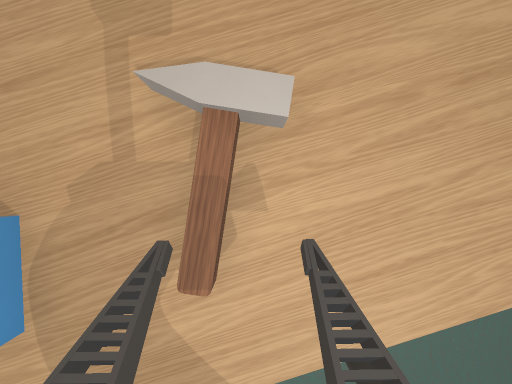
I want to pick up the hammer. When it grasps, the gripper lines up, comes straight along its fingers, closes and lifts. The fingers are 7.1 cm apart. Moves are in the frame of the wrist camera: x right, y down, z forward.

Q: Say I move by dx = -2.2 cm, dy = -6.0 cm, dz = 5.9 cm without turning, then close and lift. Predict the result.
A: It swings in the fingers, since they grip too far from its center of mass.

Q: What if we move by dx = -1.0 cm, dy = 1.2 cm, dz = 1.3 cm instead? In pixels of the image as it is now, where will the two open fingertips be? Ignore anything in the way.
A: (162, 258) and (279, 257)

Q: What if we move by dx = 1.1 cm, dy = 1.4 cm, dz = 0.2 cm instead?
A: (192, 269) and (320, 268)

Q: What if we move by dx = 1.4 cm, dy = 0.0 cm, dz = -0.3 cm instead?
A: (194, 245) and (327, 244)

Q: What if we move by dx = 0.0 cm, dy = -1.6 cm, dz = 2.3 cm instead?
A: (185, 210) and (293, 209)
